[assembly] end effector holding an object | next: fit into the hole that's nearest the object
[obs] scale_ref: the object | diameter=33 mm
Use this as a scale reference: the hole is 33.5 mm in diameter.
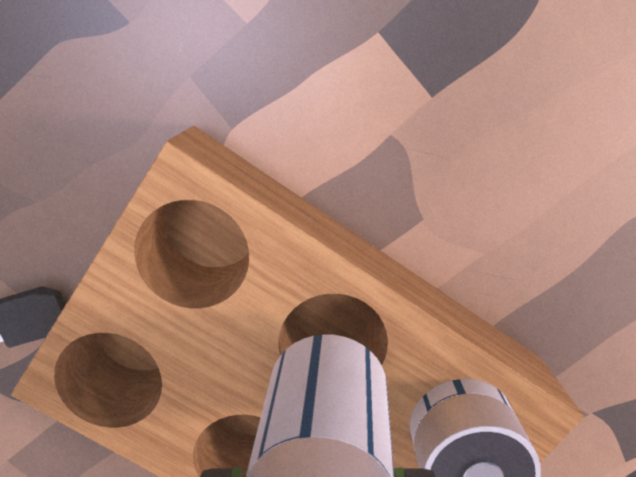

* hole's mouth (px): (333, 344)
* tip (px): (328, 385)
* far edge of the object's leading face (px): (330, 433)
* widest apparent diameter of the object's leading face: 115 px
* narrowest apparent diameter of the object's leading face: 99 px
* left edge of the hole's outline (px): (278, 346)
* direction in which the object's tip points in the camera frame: [0.06, -0.33, 0.94]
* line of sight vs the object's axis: 33.1°
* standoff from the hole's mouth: 14.4 mm
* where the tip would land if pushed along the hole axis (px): (327, 360)
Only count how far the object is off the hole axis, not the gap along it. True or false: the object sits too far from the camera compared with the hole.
True
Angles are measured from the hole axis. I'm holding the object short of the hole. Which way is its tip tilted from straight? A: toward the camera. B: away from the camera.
A
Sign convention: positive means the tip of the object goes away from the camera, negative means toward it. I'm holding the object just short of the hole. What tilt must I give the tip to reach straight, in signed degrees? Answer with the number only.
2.0
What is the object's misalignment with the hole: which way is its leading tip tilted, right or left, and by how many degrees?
Right, 3.7 degrees
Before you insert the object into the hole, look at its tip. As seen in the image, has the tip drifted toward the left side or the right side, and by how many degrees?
The right side, 3.7 degrees
